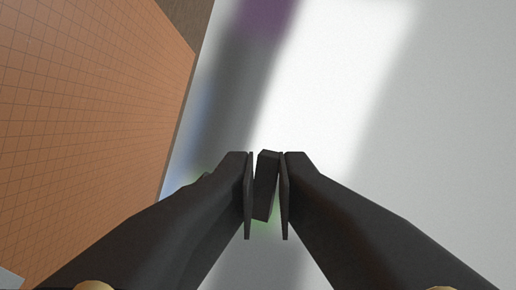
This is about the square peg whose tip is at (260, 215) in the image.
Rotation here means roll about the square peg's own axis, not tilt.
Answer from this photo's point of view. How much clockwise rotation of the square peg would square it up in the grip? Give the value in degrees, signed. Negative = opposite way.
-13
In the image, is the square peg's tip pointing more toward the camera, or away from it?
Away
